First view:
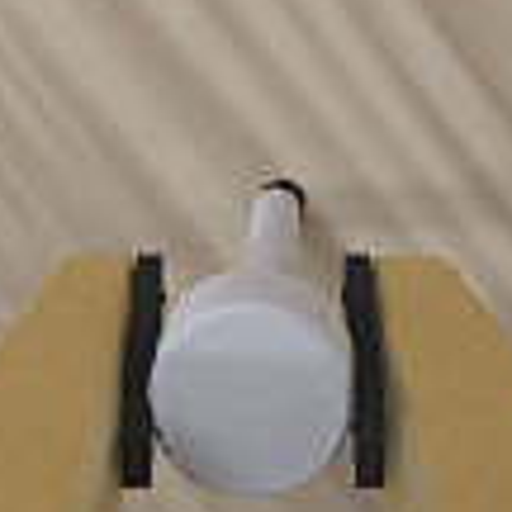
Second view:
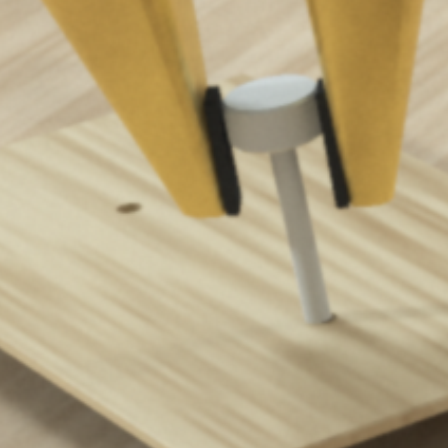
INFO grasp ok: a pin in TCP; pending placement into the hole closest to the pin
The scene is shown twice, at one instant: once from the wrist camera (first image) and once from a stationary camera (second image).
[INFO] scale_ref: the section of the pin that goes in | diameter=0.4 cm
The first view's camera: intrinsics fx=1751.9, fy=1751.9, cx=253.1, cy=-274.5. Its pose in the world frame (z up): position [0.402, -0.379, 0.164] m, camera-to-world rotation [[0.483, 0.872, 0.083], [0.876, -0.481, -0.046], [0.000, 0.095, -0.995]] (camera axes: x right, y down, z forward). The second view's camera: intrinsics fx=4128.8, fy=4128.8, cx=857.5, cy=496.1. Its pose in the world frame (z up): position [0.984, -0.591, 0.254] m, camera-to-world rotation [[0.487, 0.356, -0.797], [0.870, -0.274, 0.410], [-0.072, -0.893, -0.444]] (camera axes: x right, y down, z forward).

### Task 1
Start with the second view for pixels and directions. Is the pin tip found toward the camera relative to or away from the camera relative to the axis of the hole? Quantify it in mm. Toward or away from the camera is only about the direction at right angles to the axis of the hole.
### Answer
0 mm
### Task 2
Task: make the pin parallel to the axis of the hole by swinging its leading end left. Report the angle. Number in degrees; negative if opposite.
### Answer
4
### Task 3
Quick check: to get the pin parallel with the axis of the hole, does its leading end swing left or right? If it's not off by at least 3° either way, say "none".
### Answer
Left
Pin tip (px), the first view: [277, 210]
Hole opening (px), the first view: [282, 202]
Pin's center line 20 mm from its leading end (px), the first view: [263, 307]
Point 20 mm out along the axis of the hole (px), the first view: [287, 297]
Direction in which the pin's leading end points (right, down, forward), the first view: [0.07, -0.10, 0.99]
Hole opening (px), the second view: [322, 317]
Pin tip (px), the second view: [318, 317]
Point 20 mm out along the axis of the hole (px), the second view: [304, 191]
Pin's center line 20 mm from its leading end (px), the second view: [291, 192]
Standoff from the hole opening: 0 mm
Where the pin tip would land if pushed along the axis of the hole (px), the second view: [318, 319]
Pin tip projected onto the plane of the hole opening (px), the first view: [277, 208]
